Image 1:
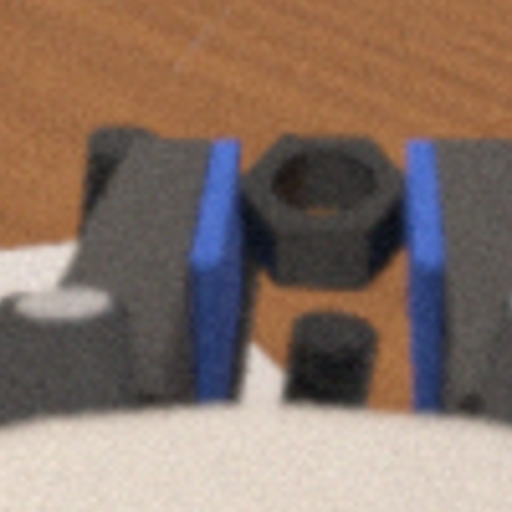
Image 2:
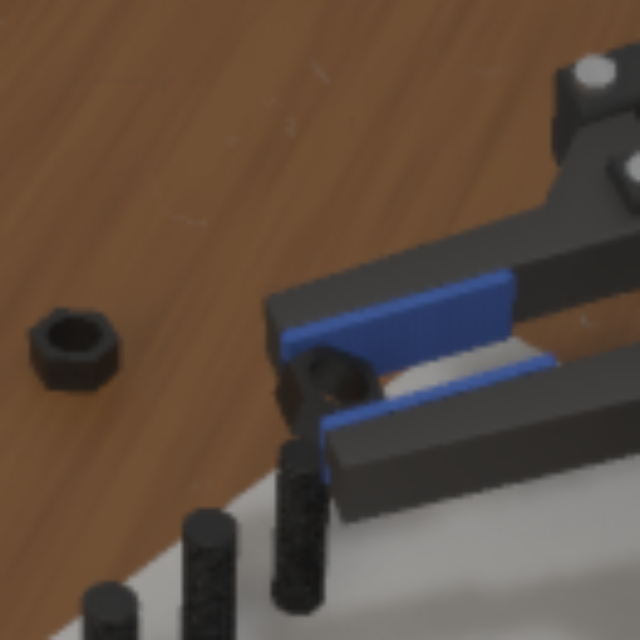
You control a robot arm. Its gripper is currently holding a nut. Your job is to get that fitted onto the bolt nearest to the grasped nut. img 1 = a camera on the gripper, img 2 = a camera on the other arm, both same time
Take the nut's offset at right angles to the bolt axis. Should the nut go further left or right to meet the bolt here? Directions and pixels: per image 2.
left
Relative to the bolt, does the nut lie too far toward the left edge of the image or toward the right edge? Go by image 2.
It lies too far toward the right edge.
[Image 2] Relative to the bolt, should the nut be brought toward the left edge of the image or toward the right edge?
It should be brought toward the left edge.
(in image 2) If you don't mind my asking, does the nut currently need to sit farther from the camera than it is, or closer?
farther
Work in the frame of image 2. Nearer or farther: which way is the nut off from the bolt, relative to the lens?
Nearer
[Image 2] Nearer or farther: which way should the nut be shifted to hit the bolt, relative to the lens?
Farther
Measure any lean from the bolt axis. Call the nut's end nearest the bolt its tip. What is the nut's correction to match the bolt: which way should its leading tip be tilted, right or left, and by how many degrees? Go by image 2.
Right, 17 degrees
